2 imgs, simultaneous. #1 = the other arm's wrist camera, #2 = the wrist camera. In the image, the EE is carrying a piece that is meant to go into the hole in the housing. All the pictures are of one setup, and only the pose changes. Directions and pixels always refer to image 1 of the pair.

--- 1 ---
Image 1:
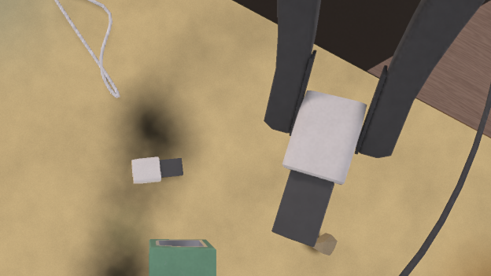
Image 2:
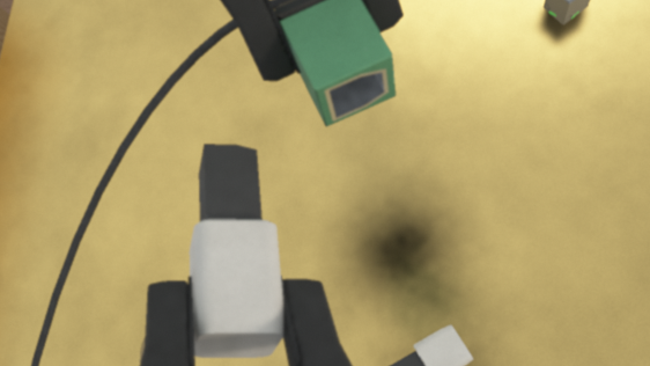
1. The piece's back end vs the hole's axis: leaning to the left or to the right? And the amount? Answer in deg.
Right, 17 deg
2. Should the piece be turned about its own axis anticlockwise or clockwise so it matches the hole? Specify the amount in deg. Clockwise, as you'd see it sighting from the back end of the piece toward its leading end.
Anticlockwise, 21 deg
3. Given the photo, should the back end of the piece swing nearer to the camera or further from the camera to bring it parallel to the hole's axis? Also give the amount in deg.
Further, 2 deg
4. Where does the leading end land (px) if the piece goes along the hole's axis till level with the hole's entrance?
(294, 244)
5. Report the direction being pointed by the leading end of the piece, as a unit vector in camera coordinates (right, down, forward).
[-0.29, 0.96, 0.02]

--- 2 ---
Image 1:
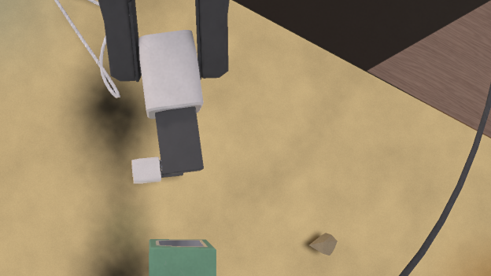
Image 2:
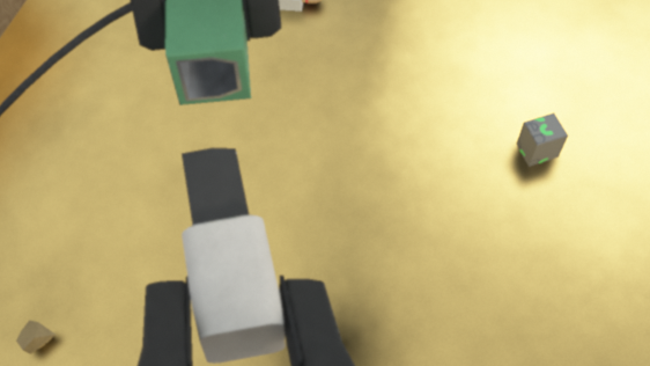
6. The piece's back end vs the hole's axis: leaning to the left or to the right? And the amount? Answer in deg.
Left, 8 deg
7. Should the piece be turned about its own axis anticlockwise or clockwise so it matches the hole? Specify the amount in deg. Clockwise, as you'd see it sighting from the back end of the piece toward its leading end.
Anticlockwise, 2 deg
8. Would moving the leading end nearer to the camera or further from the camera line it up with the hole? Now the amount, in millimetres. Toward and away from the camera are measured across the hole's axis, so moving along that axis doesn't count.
Nearer, 4.4 mm
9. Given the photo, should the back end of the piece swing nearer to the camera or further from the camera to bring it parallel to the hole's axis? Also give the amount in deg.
Nearer, 1 deg
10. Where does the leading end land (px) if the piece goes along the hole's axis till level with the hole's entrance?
(182, 241)
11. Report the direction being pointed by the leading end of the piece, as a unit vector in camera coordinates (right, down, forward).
[0.12, 0.99, -0.10]

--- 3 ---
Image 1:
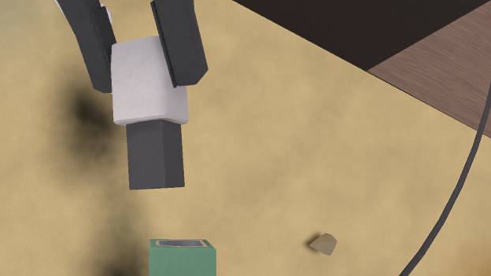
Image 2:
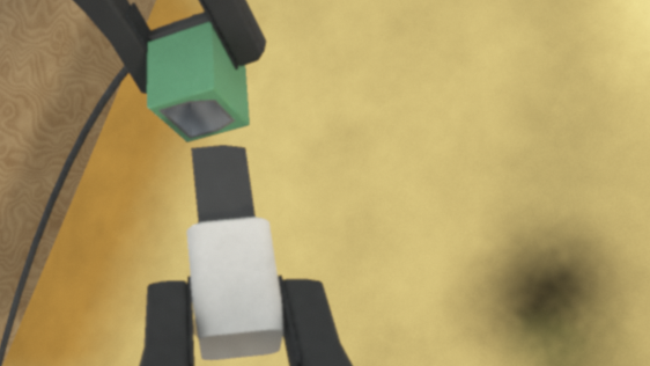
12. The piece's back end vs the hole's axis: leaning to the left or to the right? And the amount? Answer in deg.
Left, 4 deg
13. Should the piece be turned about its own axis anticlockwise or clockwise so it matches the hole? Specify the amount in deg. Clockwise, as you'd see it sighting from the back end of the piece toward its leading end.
Anticlockwise, 25 deg
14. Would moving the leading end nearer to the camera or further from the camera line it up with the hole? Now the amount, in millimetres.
Further, 5.3 mm
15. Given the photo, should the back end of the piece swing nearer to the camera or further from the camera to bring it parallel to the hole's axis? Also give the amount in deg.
Nearer, 1 deg
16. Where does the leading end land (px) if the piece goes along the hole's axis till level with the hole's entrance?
(155, 245)
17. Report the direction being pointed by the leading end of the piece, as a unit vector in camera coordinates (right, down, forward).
[0.06, 0.99, -0.10]

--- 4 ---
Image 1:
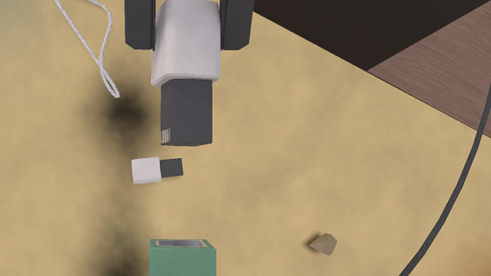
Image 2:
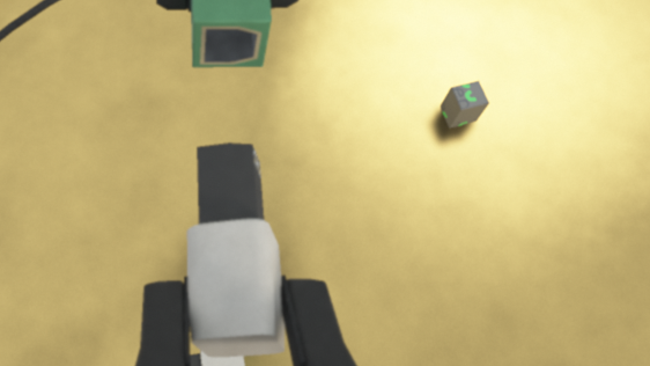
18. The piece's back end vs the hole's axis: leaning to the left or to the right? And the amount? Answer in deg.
0 deg
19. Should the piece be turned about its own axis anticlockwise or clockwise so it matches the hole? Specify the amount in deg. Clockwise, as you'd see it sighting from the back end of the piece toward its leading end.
Clockwise, 15 deg
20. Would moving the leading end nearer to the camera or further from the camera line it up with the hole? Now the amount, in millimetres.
Nearer, 1.2 mm
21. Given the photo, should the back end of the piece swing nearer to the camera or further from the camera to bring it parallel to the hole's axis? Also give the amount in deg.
0 deg
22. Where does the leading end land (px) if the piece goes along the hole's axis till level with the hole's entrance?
(184, 242)
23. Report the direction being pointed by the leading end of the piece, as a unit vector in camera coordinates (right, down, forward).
[-0.01, 1.00, -0.08]
